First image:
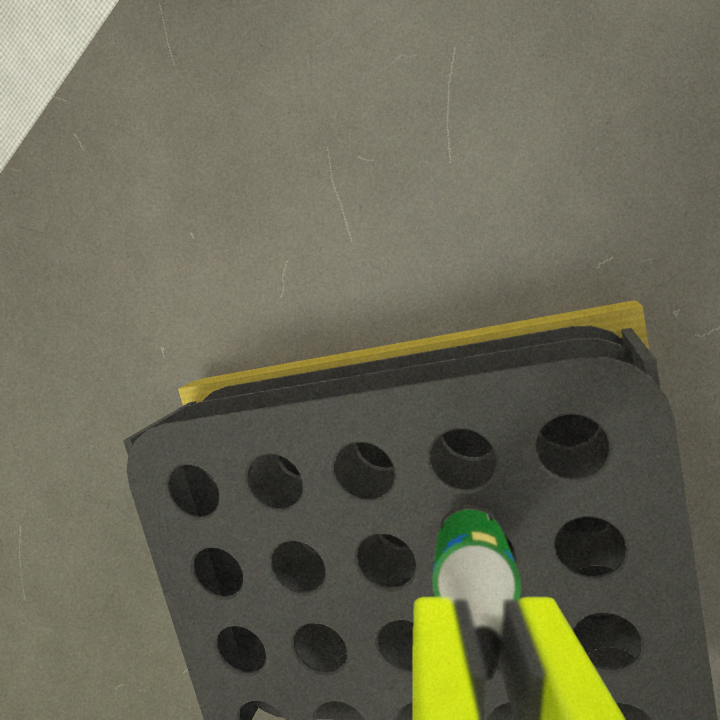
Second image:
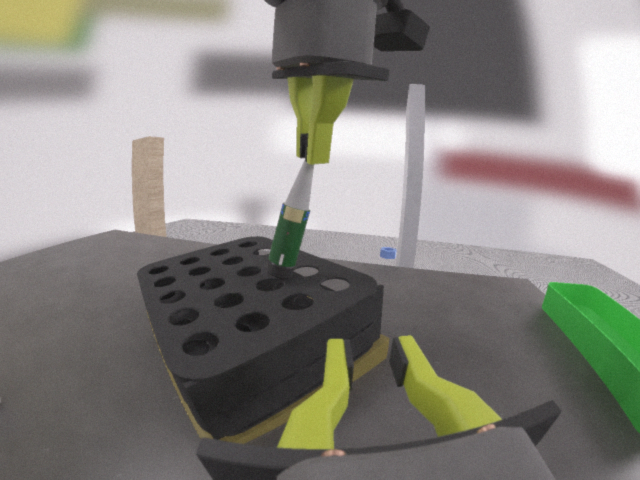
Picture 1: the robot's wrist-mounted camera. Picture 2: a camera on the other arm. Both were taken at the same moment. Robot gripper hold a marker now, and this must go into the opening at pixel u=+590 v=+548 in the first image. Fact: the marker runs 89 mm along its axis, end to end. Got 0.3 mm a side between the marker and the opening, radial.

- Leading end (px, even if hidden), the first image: (470, 536)
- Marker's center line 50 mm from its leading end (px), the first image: (476, 589)
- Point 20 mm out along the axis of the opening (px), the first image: (597, 591)
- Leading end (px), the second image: (279, 273)
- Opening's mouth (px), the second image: (297, 300)
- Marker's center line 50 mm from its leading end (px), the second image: (298, 200)
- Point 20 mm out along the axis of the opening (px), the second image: (294, 269)
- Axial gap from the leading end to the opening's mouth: 4.5 mm
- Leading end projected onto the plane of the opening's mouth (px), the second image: (279, 279)
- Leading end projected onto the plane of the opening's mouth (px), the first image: (471, 528)

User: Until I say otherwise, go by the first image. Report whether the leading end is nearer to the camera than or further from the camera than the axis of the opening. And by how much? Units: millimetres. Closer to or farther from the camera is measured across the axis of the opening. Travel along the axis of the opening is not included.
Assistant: Nearer, 3.0 mm

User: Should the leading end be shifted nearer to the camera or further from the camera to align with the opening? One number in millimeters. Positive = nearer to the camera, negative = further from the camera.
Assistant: -3.0

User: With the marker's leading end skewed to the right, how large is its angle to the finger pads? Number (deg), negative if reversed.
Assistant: 8.6

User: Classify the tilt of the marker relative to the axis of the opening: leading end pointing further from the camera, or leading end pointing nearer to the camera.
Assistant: Further

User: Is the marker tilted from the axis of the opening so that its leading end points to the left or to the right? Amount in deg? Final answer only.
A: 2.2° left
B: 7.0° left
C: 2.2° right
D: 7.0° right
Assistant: B

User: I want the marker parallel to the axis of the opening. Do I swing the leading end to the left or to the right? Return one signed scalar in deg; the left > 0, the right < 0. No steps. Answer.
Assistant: -7.0
